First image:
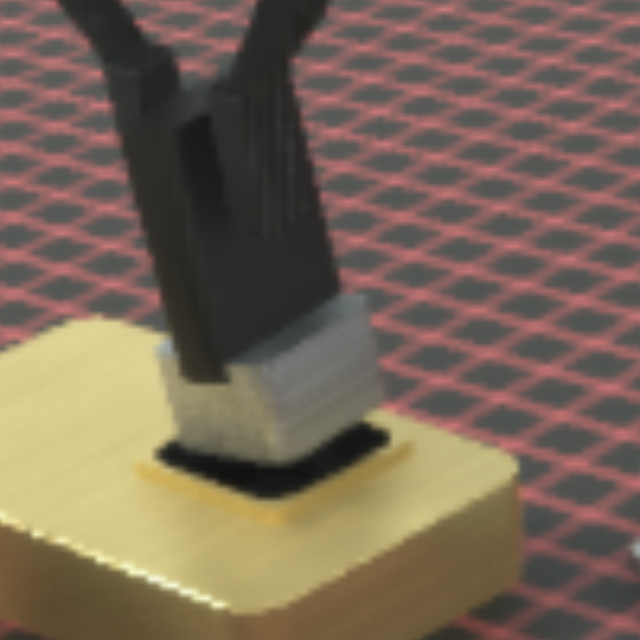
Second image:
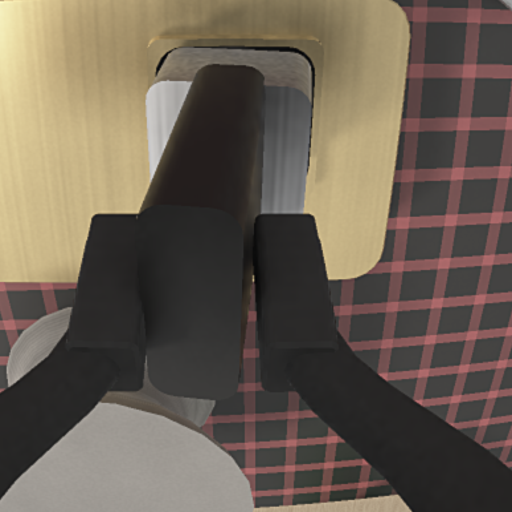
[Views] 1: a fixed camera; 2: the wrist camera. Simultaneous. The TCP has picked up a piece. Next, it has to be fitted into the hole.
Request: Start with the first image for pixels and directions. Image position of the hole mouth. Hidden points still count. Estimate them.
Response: [272, 446]
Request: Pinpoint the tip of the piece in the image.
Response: [284, 423]
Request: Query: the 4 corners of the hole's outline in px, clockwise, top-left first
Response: [139, 456], [270, 389], [406, 436], [274, 506]
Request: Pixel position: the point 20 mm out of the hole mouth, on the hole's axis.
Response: [264, 327]
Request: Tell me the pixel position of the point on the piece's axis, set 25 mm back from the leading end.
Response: [247, 275]
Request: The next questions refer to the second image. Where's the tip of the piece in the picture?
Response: [237, 113]
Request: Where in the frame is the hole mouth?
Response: [235, 122]
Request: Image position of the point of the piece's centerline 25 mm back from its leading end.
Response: [221, 184]
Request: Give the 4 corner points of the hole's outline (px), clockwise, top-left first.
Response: [154, 46], [316, 47], [307, 191], [159, 192]
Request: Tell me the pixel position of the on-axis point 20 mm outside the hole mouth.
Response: [241, 167]
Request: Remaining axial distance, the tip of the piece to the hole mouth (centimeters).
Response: 0.3 cm
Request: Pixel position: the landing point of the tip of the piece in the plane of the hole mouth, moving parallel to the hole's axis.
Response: [236, 108]
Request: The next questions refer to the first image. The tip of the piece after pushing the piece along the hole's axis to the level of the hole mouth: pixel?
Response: [285, 440]
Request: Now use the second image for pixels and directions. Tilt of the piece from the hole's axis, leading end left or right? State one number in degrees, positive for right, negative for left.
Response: +9.5
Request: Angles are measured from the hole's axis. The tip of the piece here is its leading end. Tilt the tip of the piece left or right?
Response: Left
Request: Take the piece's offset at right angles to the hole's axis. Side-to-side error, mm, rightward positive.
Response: 1 mm
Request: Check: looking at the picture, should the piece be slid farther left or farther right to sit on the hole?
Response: Farther left
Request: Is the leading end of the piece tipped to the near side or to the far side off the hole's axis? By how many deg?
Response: near side, 3.3°
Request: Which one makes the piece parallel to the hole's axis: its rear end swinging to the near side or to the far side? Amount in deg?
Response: near side, 3.3°
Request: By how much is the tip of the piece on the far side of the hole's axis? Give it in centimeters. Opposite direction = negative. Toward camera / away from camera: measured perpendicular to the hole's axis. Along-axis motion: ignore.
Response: -0.3
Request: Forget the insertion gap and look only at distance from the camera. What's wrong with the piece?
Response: Too close to the camera.
